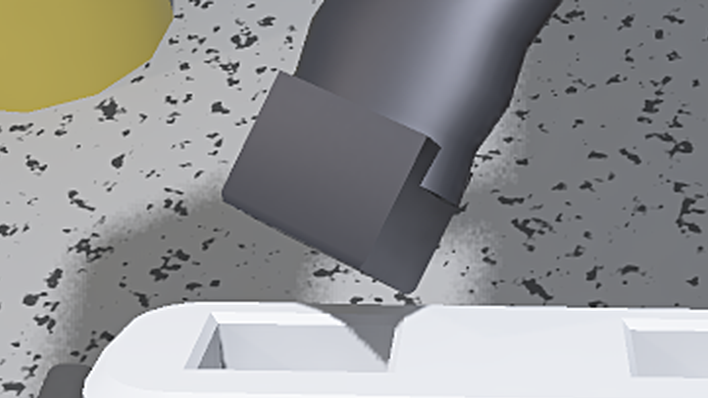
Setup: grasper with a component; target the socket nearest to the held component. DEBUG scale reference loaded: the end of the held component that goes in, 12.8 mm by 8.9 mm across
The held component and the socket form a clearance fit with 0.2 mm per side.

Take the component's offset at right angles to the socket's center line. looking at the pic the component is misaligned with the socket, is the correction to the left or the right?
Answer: to the left
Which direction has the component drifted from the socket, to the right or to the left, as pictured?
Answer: It has drifted to the right.
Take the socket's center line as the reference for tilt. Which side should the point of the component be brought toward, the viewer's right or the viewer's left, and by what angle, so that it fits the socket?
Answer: The viewer's right, 29°
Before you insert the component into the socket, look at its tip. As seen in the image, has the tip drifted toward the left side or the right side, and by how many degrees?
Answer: The left side, 29 degrees
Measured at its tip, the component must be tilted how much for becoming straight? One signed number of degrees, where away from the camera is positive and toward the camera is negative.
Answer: +20°
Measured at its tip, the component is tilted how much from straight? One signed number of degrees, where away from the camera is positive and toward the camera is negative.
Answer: -20°
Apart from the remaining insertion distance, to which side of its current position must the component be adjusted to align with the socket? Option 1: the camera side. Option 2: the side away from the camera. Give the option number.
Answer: 1
